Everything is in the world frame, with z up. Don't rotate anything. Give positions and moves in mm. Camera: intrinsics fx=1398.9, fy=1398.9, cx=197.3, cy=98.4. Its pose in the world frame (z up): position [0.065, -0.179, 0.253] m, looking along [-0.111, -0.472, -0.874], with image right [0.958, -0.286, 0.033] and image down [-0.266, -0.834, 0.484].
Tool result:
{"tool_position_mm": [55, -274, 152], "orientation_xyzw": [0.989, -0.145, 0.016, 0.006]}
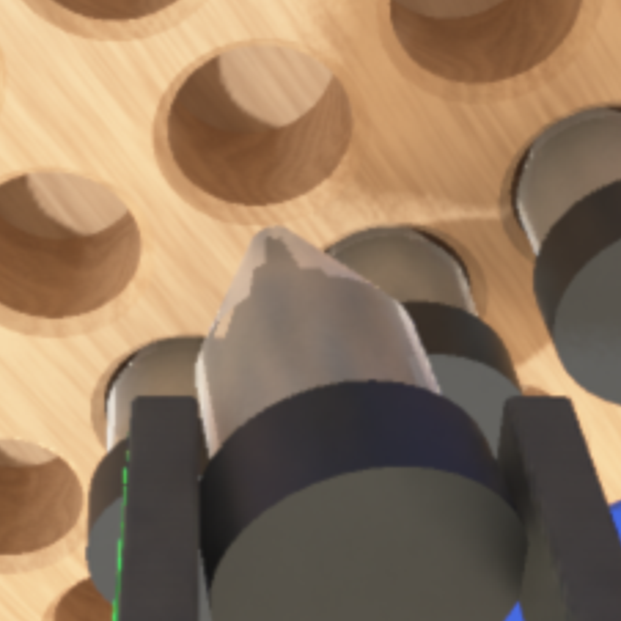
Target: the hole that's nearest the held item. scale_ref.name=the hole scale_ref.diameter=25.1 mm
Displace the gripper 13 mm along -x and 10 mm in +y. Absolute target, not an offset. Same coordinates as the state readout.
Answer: [42, -264, 152]

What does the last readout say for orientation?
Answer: [0.989, -0.145, 0.016, 0.006]
